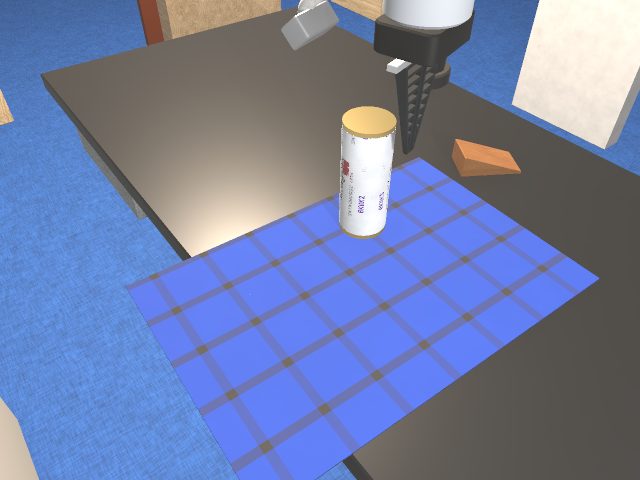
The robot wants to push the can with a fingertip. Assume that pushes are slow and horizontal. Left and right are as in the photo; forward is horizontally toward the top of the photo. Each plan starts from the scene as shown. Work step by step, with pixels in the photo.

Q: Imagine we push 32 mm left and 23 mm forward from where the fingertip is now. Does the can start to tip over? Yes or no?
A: Center of mass: (365, 175)
Path: (408, 151) to (373, 137)
The push is 116 mm up, and the edge of the base is 26 mm past the center of mass.
Tipping takes table friction over about 0.2, and most tables have more.
Answer: Yes

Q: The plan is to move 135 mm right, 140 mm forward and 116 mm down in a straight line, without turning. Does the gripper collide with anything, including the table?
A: Path of the gripper's tip: (408, 151) to (489, 166)
Height above the table: 116 mm to 0 mm
After 181 mm, a finger hits the wooden wedge at (477, 160).
Answer: Yes.

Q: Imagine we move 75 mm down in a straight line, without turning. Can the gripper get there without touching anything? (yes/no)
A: Path of the gripper's tip: (408, 151) to (400, 211)
Height above the table: 116 mm to 40 mm
Nothing is in the way.
Answer: yes
